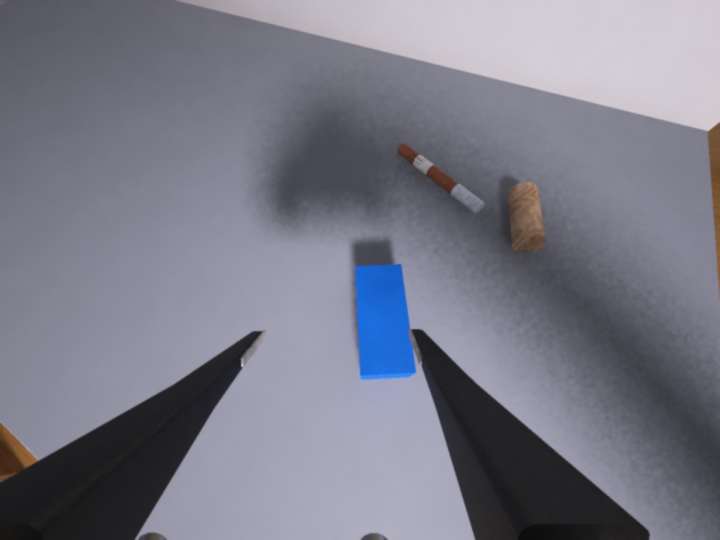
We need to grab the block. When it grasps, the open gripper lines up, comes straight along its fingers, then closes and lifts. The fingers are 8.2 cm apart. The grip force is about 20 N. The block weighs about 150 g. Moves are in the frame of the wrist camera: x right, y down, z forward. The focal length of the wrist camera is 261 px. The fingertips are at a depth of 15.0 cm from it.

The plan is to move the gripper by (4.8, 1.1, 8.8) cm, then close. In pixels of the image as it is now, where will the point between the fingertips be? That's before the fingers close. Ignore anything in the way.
(398, 321)

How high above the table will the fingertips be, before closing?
2.6 cm

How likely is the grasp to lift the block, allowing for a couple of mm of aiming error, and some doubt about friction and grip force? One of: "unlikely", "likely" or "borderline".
likely

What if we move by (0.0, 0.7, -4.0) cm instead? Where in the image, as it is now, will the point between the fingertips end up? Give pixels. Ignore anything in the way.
(328, 372)

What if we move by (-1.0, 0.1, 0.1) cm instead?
(320, 333)
